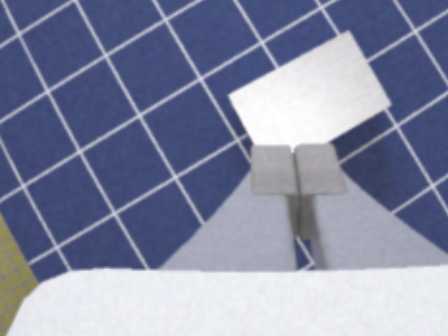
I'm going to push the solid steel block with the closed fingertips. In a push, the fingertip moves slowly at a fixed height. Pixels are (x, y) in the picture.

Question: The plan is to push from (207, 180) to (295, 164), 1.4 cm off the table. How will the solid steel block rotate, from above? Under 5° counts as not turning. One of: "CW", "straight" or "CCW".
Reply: CCW
